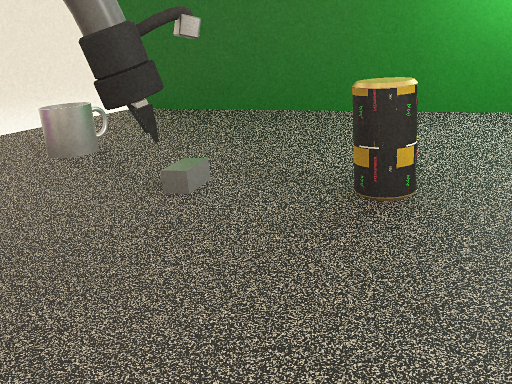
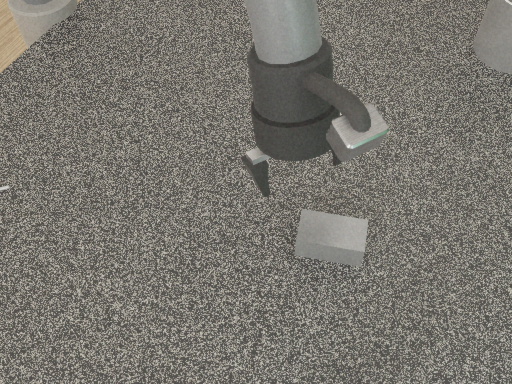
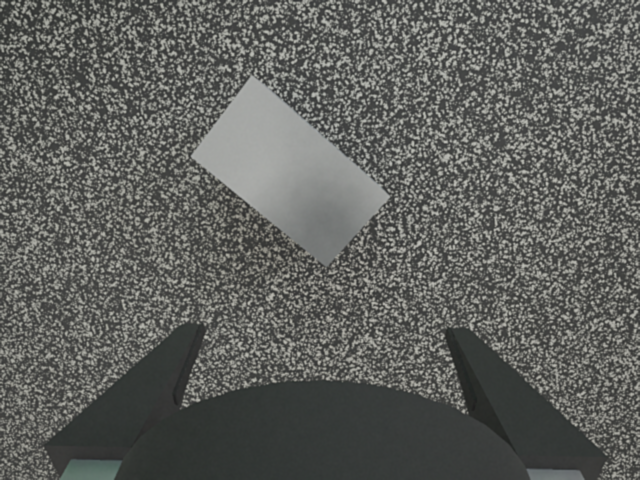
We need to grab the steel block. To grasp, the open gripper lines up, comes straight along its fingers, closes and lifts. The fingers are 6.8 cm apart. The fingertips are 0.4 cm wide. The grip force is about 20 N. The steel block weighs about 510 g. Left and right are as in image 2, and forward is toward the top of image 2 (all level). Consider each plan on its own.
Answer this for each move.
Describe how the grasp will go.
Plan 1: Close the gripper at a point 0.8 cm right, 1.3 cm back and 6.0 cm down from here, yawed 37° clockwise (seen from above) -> A finger hits the steel block on the way in.
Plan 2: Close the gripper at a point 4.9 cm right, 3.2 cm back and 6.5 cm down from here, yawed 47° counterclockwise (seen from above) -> It's held firmly, and lifts cleanly.
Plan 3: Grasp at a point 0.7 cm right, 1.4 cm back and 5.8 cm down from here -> It slips out as the fingers close.
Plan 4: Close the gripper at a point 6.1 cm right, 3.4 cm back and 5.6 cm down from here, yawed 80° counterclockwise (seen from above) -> It slips out as the fingers close.
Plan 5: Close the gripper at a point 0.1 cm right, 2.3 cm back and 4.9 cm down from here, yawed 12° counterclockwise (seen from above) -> It slips out as the fingers close.
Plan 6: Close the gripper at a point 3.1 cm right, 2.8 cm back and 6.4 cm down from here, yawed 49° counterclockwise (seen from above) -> It's held firmly, and lifts cleanly.
